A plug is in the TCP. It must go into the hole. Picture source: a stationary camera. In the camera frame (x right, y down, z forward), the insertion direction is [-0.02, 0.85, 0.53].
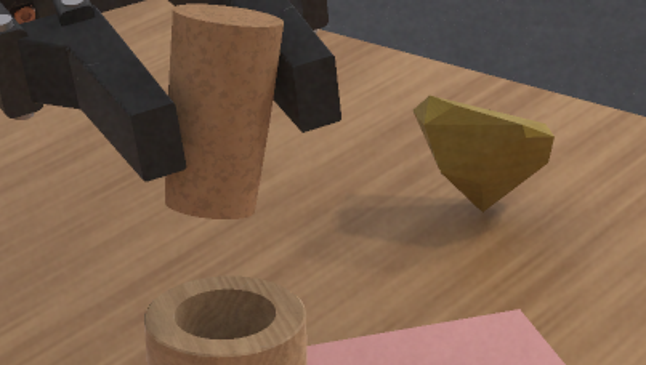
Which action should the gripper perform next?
Swing the plug's top 8 deg left and 11 deg toward the camera, pivoting on its tip. Shift the plug 1.9 mm right and 0.9 mm toward the camera. Then push it straight in.

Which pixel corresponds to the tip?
(210, 206)

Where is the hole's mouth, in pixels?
(225, 313)

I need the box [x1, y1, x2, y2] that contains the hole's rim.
[174, 289, 275, 339]

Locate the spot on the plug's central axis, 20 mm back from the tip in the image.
(219, 106)

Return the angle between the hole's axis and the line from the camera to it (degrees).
60

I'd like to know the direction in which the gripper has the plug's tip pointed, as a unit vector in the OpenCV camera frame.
[-0.14, 0.93, 0.34]

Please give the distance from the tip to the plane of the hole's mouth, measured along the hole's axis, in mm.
24.0

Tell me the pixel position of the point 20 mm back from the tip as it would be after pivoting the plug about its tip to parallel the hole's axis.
(204, 112)

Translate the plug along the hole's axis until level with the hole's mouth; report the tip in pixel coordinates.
(215, 312)

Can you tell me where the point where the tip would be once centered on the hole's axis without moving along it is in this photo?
(219, 208)
